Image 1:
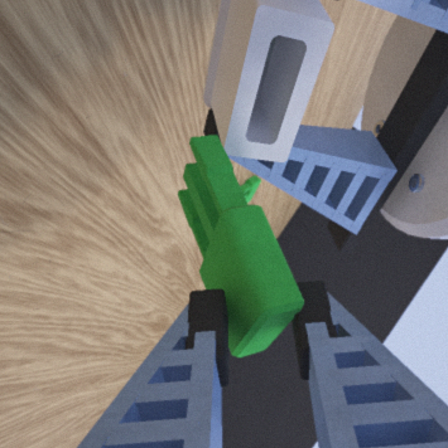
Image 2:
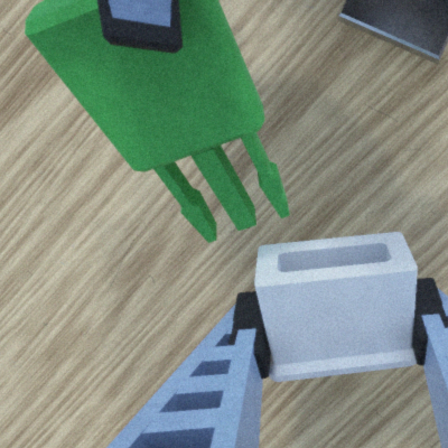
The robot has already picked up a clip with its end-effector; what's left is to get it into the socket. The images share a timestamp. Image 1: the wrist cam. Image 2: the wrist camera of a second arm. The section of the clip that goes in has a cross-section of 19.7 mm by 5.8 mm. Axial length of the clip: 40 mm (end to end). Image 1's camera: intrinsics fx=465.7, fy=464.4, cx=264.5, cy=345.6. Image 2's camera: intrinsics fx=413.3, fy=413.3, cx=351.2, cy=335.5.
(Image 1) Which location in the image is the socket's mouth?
(274, 95)
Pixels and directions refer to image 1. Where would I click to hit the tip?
(196, 167)
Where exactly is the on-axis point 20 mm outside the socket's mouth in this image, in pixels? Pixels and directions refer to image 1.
(298, 157)
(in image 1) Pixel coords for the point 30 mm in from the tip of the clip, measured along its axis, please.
(248, 290)
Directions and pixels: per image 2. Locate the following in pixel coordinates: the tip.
(247, 220)
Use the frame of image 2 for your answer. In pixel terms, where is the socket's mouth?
(333, 257)
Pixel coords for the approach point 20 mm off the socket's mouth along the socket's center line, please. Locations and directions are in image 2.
(324, 144)
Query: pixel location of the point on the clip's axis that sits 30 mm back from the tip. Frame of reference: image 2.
(156, 65)
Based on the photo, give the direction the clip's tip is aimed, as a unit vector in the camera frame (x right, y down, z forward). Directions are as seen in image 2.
[0.23, 0.51, 0.83]
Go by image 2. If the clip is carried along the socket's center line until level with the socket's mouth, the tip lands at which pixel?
(250, 233)
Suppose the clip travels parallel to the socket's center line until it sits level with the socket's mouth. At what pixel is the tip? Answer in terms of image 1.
(194, 158)
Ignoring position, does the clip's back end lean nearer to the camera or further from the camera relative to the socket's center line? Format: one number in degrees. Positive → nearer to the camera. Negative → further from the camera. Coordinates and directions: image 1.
-19
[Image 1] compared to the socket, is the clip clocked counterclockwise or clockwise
counterclockwise
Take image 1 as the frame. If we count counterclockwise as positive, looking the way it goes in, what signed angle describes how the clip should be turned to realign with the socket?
-2°
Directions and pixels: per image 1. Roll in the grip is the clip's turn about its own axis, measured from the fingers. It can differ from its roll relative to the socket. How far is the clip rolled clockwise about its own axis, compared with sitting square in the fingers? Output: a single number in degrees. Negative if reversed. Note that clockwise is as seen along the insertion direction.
20
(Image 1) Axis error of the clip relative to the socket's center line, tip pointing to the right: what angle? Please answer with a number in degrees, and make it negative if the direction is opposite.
-7
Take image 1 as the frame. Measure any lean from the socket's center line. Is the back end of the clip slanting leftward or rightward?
It slants rightward.
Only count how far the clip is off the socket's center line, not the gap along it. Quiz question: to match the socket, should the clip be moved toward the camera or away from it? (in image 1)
Toward it
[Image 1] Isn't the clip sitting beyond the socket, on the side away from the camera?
Yes
